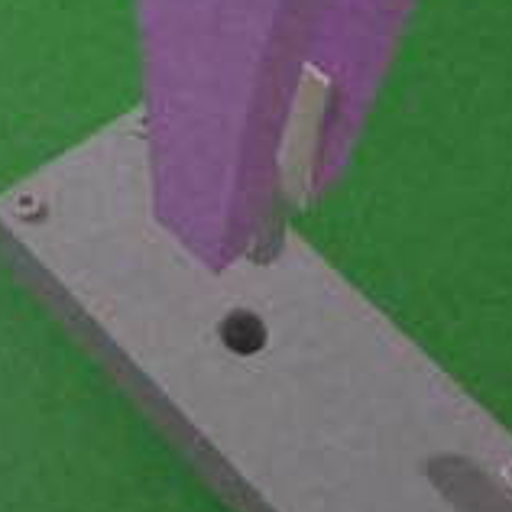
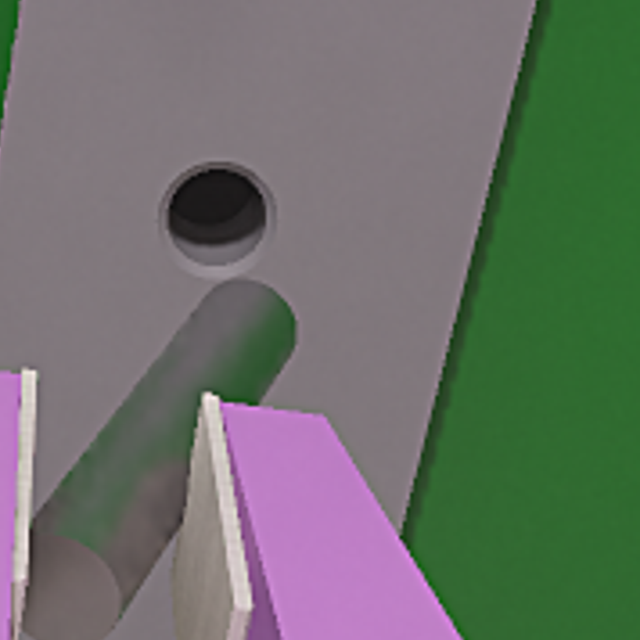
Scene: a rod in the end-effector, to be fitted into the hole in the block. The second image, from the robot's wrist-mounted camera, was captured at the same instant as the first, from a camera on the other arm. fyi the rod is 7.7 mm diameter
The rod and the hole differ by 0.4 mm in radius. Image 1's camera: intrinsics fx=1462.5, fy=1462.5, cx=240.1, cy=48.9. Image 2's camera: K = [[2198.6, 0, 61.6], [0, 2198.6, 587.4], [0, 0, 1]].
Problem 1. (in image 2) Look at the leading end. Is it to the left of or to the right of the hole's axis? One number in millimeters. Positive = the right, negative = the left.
0.4
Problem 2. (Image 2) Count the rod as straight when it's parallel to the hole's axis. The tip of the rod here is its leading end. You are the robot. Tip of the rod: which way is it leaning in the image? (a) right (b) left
a
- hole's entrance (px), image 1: x=245, y=331
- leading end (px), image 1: x=262, y=242
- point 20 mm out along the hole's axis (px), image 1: x=255, y=273
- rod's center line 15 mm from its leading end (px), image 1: x=259, y=219
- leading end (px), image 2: x=246, y=328
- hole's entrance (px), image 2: x=217, y=220
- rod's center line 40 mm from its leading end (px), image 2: x=59, y=591
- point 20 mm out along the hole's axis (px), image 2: x=232, y=289
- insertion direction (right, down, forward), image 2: [0.01, -0.42, 0.91]
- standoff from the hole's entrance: 29.3 mm
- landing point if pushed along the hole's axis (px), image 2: x=221, y=221
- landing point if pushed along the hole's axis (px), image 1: x=247, y=330
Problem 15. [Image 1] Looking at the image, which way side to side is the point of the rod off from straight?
Right
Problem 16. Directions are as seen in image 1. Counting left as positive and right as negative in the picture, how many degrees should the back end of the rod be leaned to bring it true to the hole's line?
-4°
